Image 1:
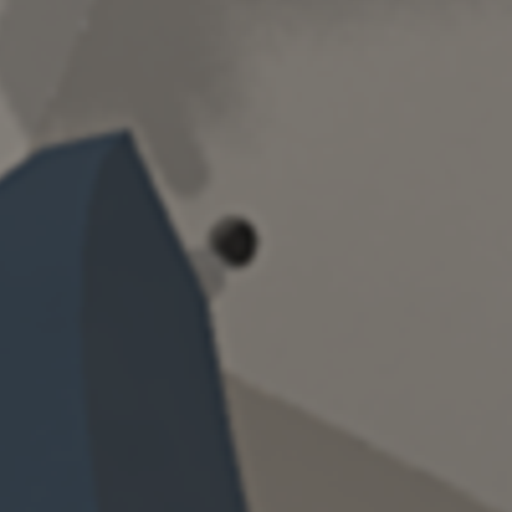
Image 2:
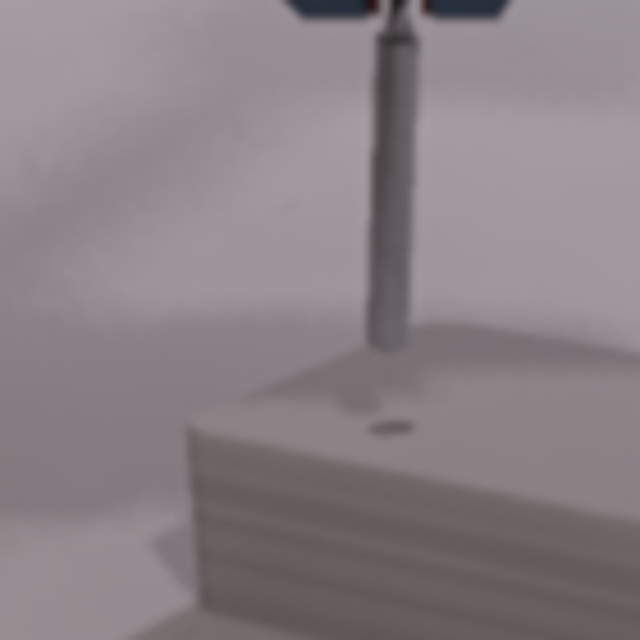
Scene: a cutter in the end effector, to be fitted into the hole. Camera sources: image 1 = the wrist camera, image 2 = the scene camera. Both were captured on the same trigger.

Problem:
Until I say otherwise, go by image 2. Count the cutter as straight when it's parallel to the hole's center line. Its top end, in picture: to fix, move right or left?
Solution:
left
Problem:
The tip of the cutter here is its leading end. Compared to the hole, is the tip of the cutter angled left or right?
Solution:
Left.
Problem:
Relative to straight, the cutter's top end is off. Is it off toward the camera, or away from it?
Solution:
toward
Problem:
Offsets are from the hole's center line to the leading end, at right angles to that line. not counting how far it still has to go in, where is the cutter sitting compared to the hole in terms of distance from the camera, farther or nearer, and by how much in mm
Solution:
nearer, 2 mm
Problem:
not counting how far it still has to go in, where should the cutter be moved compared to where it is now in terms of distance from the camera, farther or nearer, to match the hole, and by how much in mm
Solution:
farther, 2 mm
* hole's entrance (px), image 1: (232, 242)
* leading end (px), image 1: (201, 275)
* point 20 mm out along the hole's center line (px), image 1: (97, 228)
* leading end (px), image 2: (387, 345)
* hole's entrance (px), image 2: (390, 428)
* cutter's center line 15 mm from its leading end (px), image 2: (393, 143)
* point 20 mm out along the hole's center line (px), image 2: (372, 156)
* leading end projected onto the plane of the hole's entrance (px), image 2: (393, 438)
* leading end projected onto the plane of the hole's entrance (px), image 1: (243, 278)
